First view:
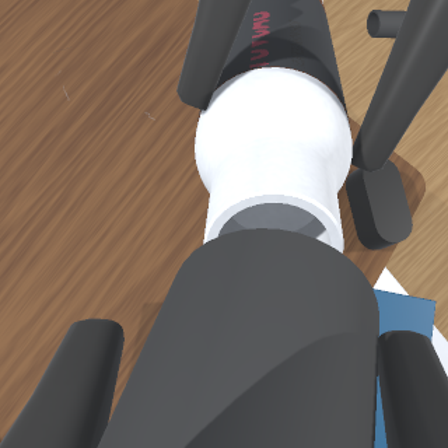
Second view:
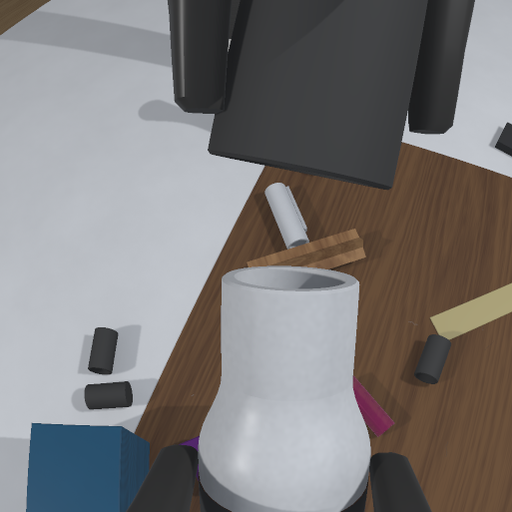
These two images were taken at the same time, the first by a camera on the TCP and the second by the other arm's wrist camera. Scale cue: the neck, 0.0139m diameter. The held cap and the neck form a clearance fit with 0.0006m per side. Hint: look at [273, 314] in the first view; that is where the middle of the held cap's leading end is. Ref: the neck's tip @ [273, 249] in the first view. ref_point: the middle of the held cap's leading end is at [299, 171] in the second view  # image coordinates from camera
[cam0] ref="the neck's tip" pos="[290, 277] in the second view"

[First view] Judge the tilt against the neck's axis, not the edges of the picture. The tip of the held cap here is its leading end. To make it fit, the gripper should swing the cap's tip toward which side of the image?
Left

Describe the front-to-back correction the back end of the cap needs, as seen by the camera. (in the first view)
Leaning away from the camera

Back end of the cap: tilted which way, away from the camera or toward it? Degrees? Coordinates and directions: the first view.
Toward the camera, 4.4°

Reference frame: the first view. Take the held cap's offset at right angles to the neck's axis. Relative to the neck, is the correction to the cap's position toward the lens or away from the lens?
Away from the lens

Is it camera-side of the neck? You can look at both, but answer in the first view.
Yes.

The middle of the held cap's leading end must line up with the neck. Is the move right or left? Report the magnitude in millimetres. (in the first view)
0 mm
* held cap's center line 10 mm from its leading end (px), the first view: [254, 396]
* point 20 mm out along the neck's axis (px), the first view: [273, 408]
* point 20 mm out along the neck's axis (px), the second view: [297, 77]
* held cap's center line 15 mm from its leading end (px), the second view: [329, 24]
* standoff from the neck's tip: 11 mm
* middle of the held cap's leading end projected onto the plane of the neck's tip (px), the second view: [295, 279]
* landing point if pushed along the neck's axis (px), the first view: [273, 239]
